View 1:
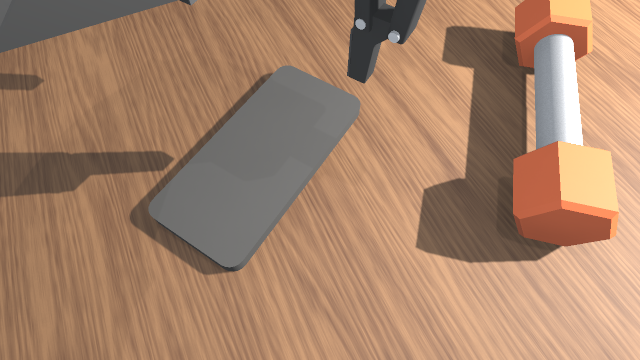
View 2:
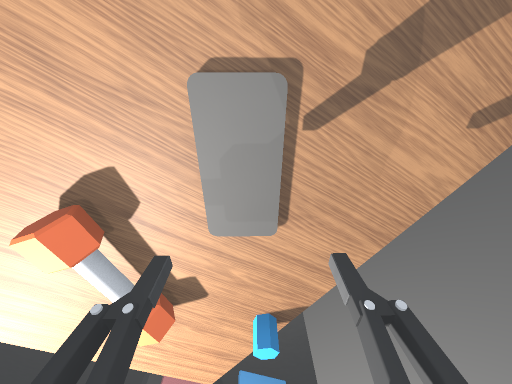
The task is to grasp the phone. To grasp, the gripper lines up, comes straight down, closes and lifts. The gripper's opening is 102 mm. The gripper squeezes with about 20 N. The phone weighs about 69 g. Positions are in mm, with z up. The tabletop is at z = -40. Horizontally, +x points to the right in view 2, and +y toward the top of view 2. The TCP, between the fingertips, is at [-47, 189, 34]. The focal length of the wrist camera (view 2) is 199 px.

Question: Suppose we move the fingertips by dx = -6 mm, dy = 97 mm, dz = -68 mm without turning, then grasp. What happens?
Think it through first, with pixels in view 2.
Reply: Open fingertips: [169, 87] and [314, 85]
Their height above the table: 6 mm
Way in: clear.
The fingers overlap it by 3 mm from their tips.
Width at the pads: 69 mm
Once gripped, the pads press on it head-on.
Weight: about 69 g
Center of mass: [240, 169], 64 mm horizontally from the middle of where it's gripped
The pads can hold that.
Answer: It's held firmly, and lifts cleanly.

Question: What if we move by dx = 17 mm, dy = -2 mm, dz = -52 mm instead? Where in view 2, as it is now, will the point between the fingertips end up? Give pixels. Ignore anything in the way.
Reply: [270, 214]

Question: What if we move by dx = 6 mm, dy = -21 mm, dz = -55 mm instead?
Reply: [257, 228]
